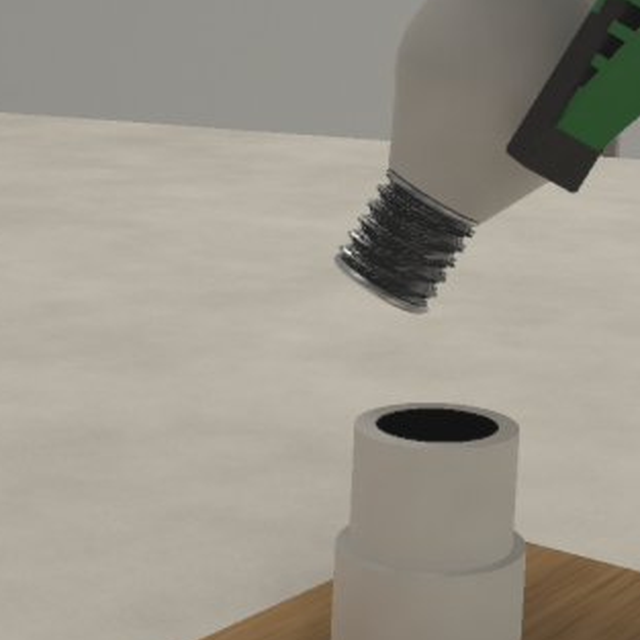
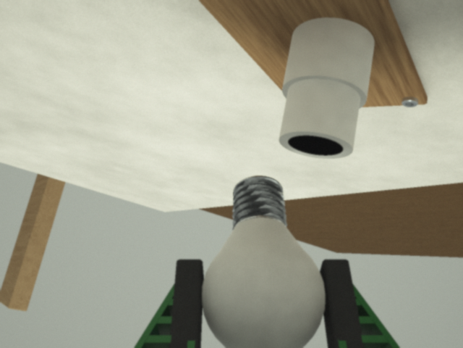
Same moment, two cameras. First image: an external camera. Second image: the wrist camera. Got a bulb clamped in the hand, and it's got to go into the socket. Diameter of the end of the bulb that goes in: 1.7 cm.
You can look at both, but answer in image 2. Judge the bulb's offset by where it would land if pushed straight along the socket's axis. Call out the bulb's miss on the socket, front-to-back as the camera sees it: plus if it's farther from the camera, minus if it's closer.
+3 mm

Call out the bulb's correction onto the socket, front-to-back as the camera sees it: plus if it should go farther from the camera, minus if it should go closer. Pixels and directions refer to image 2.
-3 mm

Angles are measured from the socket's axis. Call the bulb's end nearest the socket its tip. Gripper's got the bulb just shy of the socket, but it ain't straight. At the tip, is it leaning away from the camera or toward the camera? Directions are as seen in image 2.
Away

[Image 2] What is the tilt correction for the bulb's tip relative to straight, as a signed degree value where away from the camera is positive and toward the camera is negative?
-26°

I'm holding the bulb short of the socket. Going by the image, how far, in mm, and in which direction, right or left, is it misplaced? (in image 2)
16 mm, left

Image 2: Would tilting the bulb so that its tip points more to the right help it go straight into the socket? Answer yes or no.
yes
